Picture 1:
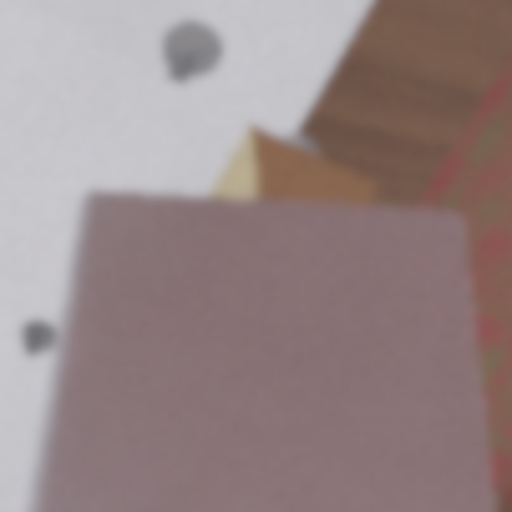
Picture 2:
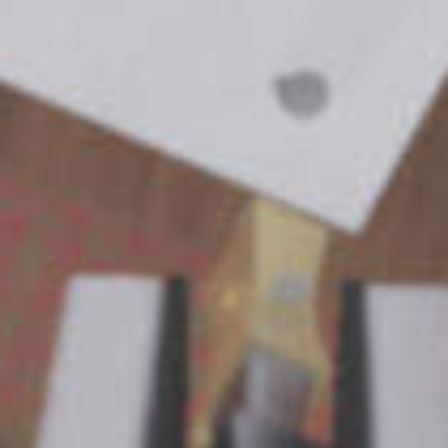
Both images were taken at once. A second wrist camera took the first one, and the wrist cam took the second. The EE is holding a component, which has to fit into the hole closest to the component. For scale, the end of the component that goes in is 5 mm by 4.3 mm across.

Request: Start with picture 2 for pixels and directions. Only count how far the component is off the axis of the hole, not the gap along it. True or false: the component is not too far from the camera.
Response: False
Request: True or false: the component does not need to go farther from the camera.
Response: True
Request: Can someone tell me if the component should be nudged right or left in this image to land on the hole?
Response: It should be nudged right.
